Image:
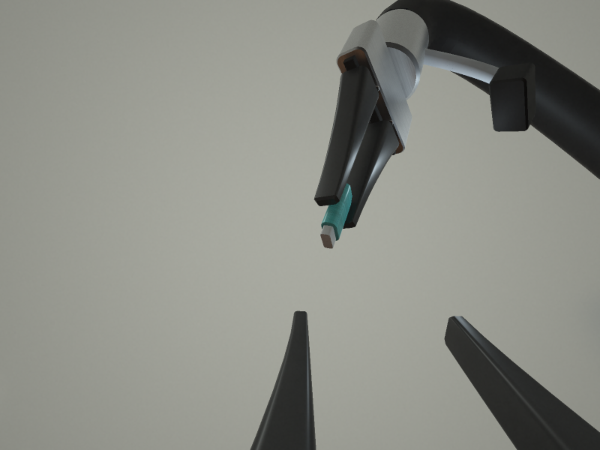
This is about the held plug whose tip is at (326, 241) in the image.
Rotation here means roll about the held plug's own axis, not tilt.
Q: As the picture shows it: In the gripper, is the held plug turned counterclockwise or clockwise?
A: clockwise

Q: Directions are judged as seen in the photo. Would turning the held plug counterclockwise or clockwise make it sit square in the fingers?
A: counterclockwise

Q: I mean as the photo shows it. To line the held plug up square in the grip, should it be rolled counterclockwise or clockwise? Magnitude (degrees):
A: 18 degrees counterclockwise
